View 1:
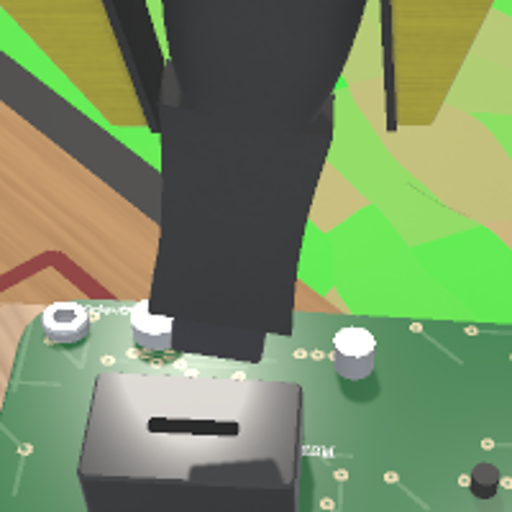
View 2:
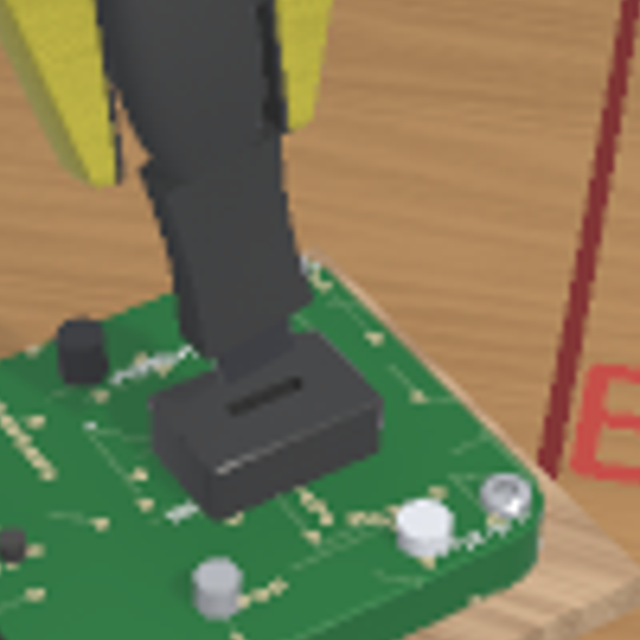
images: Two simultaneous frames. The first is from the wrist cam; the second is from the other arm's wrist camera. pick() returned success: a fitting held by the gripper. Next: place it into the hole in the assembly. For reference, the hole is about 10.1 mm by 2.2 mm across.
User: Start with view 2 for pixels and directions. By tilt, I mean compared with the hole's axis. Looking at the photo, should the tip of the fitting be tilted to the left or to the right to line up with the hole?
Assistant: To the left.

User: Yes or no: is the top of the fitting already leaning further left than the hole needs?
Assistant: yes

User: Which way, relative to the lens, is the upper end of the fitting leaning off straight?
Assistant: Toward the lens

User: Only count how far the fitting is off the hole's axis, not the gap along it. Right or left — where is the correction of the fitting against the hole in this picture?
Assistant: Right

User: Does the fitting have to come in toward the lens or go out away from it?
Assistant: out

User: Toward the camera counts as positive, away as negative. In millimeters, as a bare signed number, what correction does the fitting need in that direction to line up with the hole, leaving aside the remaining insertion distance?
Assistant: -4.2
